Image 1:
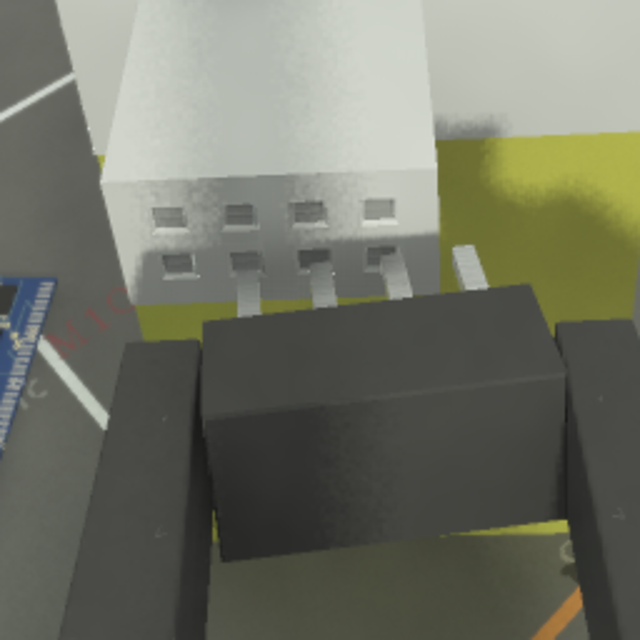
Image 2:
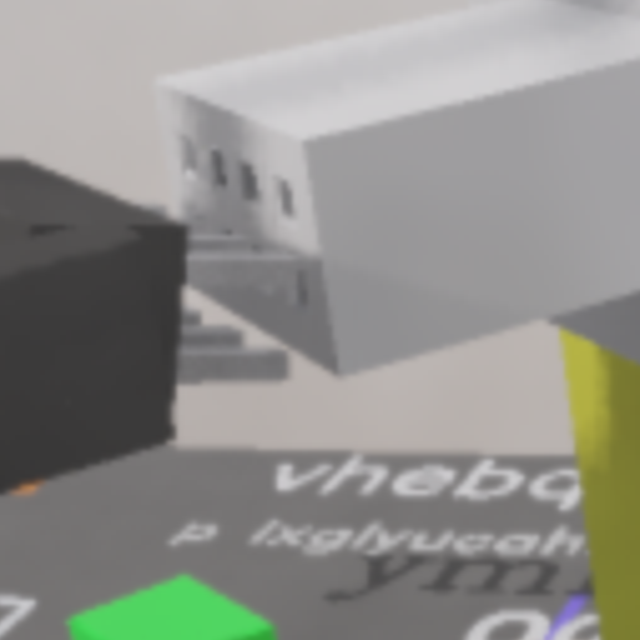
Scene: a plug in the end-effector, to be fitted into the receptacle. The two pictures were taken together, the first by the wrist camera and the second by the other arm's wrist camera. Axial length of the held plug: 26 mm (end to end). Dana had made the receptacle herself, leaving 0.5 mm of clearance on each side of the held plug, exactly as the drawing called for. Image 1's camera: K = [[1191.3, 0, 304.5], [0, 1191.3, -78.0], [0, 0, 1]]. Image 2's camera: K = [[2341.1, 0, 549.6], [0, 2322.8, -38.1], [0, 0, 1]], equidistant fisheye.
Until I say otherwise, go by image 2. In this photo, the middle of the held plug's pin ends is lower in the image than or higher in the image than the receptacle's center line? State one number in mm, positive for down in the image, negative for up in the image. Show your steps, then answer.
Leading end at [219, 287], receptacle at [239, 219]
Gap along the axis ≈ 6.1 mm
Pushed straight in, it lands at [283, 270]
Its miss has a component of 60.5 px down in the image
Scale that way ≈ 11.09 px/mm
Offset = 60.5 / 11.09 = 5.5 mm
Final answer: 5.5
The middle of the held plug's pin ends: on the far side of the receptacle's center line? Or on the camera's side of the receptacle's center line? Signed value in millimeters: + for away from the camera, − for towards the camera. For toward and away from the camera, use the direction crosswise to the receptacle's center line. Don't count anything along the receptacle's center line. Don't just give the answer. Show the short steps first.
Image 2: leading end at [219, 287], receptacle at [239, 219]
Image 1: leading end at [358, 297], receptacle at [276, 240]
Let g be the gap along the axis, d the offset away from image 2's camera, and s the offset downward in image 2
s ≈ 5.5 mm
In image 2 it looks 3.2 mm out along the axis: 0.95 g + 0.32 d = 3.2
In image 1 it looks 9.5 mm across the axis (right is positive): -0.91 d + 0.41 s = 9.5
Solving: g = 6.1 mm, d = -8.0 mm
Final answer: -8.0
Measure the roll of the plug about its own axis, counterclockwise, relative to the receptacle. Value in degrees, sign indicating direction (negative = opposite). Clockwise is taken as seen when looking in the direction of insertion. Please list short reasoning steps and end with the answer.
Across its leading end, its midline runs from [214, 345] to [224, 229]
Matched to the receptacle, that would run from [214, 345] to [224, 229]
So it's rolled about 0°
Final answer: 0
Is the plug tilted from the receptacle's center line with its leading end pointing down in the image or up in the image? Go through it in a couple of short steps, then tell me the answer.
Leading end at [219, 287]
10 mm back along its center line: [115, 287]
If it were straight, that would be at [112, 315]
The difference has a component of 25.8 px up in the image
At about 11.65 px/mm, that's 25.8 / 11.65 = 2.2 mm
Its rear end leans asin(2.2 / 10) = 13° that way, so its leading end points down in the image
Final answer: Down
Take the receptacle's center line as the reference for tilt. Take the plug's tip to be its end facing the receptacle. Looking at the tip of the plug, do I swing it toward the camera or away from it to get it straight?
Toward
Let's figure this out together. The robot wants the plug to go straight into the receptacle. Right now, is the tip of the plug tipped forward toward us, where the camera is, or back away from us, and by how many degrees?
Back away from us, 11 degrees.
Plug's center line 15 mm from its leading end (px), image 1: [376, 390]
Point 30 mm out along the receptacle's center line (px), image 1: [263, 490]
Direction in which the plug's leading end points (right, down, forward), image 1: [-0.08, -0.32, 0.94]
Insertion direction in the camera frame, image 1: [0.02, -0.57, 0.82]
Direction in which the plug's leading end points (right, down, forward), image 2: [0.80, 0.07, 0.59]
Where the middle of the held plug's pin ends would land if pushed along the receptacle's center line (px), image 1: [357, 254]
